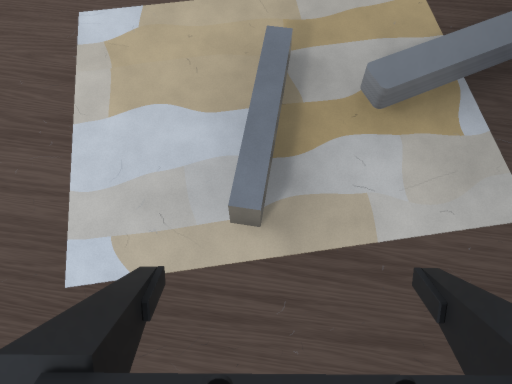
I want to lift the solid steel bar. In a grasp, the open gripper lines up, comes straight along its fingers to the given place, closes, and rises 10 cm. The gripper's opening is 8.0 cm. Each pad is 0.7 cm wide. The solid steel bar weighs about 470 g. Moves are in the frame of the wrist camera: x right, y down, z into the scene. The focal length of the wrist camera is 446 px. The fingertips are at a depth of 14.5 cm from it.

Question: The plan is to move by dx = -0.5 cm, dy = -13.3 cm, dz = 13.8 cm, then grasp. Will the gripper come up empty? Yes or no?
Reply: Yes

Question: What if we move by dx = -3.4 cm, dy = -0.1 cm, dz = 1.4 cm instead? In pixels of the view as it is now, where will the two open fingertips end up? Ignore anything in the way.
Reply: [79, 265] and [304, 266]

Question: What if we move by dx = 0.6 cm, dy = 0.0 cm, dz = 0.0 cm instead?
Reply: [184, 274] and [431, 276]
